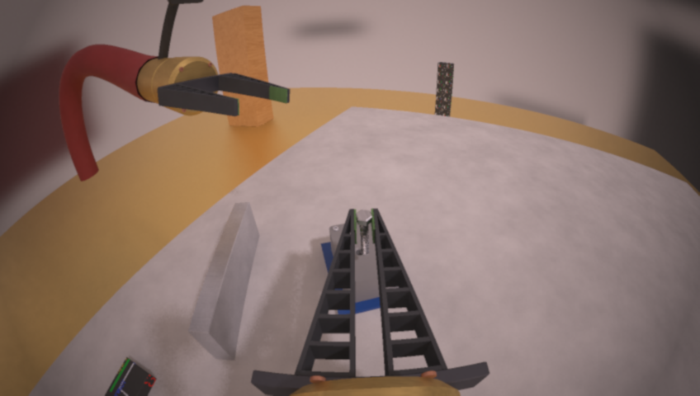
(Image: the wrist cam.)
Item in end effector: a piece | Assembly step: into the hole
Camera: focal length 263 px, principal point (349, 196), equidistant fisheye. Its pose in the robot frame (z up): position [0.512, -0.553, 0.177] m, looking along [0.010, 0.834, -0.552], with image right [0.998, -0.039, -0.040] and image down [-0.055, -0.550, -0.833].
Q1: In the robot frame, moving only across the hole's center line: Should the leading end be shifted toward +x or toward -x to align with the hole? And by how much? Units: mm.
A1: 3.3 mm -x
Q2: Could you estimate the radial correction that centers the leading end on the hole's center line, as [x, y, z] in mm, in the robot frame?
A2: [-3.3, 11.6, 0.0]
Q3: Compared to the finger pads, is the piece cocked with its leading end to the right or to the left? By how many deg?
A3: 1 degree right
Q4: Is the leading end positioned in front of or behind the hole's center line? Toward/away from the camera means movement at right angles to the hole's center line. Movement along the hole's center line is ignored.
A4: in front
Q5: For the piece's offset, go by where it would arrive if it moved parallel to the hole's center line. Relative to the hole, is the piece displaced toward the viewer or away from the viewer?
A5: Toward the viewer
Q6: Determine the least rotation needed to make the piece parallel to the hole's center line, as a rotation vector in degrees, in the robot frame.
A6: [-9, 2, 0]
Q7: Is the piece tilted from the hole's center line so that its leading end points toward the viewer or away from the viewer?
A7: away
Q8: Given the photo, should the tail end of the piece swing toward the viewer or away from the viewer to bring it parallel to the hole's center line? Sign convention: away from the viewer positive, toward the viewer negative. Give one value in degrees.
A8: +9
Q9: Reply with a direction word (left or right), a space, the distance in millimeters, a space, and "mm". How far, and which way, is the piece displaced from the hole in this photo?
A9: right 4.1 mm
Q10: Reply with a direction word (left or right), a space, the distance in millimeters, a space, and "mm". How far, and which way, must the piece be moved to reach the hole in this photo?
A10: left 4.1 mm
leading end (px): (365, 252)
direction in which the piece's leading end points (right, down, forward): [0.07, 0.74, 0.67]
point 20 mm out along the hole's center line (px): (359, 232)
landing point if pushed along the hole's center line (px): (365, 261)
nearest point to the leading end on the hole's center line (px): (359, 241)
